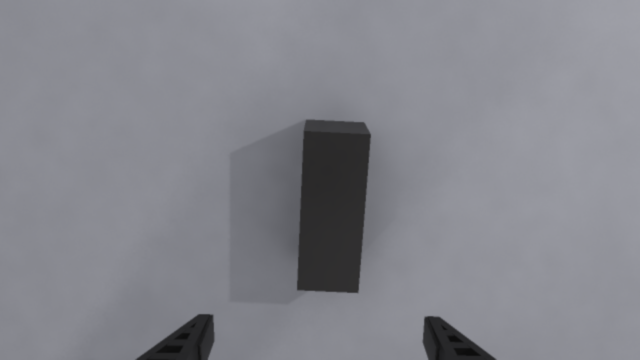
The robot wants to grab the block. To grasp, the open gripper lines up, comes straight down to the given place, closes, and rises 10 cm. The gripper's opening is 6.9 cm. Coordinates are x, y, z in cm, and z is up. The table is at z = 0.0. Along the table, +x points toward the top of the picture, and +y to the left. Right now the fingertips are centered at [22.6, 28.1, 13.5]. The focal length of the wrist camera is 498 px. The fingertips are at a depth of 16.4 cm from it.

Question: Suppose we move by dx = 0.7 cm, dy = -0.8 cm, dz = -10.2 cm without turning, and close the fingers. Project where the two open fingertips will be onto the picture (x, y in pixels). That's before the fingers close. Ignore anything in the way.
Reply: [269, 208] and [401, 209]

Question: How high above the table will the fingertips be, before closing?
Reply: 3.3 cm

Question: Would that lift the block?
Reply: Yes

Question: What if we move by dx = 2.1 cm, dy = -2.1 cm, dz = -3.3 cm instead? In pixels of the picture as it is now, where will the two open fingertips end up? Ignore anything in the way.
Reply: [283, 232] and [464, 234]

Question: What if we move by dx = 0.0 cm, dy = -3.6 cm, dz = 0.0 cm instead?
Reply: [322, 327] and [531, 329]
